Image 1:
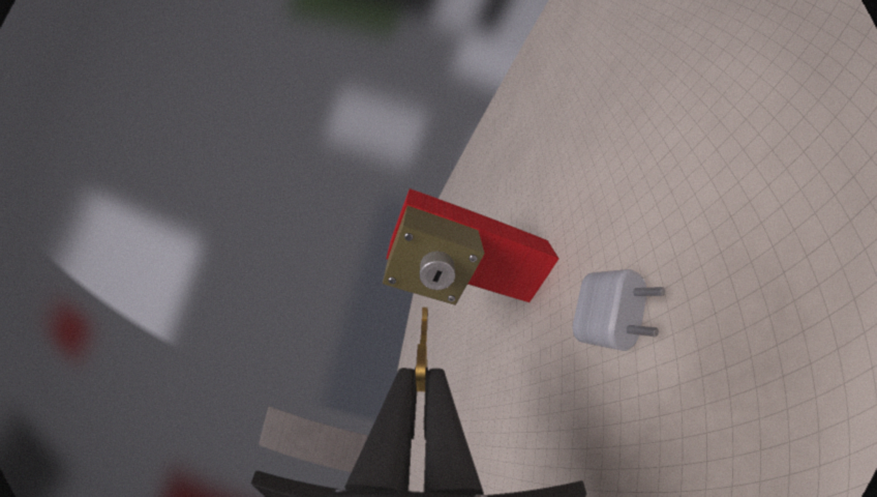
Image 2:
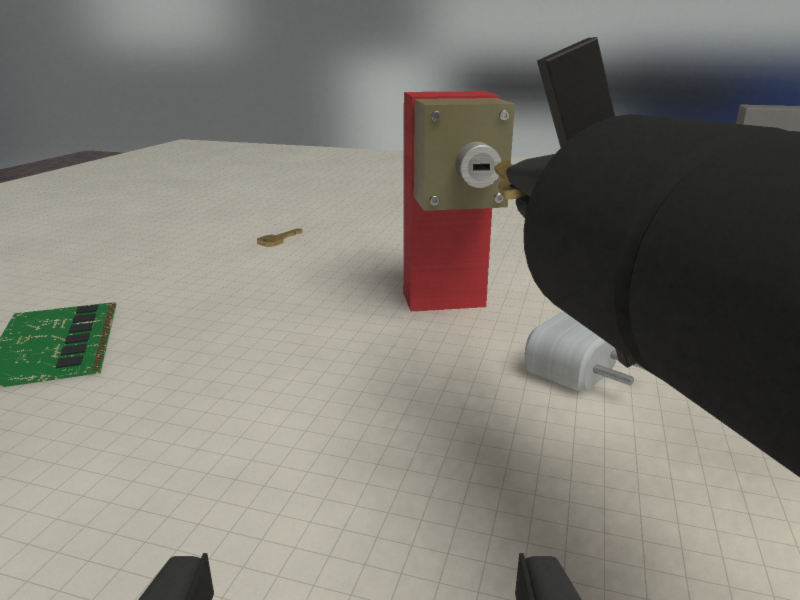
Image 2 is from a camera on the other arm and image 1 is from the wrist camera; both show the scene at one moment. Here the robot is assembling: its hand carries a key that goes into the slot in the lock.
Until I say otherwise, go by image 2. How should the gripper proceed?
Tilt the key's tail end 3° right, pivoting on its tip. Twist it 21° clockwise, as seen from its tail end. Shift the key 7.1 mm toward the bottom of the picture. Then guide it straight in.
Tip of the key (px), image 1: [425, 308]
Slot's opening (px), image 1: [437, 276]
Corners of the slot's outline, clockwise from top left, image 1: [437, 269], [442, 271], [437, 282], [432, 280]
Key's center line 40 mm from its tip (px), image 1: [421, 374]
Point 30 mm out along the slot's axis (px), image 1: [437, 309]
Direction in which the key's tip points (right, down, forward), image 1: [0.01, -0.56, 0.83]
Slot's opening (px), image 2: [481, 167]
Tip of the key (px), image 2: [501, 165]
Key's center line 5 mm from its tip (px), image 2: [504, 167]
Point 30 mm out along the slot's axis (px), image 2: [498, 179]
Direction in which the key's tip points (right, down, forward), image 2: [-0.09, -0.39, 0.91]
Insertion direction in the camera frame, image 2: [-0.15, -0.39, 0.91]
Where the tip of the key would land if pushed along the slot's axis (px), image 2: [482, 152]
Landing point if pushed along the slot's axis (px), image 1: [426, 272]
